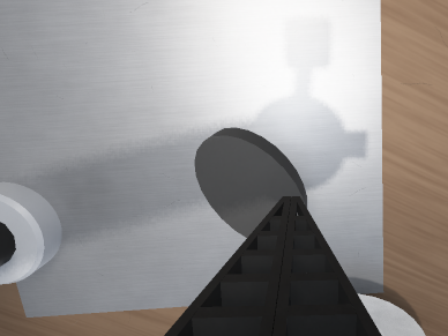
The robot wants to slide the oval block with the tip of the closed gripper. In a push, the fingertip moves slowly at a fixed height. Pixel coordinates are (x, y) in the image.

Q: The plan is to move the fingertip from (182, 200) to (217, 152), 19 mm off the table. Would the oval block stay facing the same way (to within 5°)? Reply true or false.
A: false
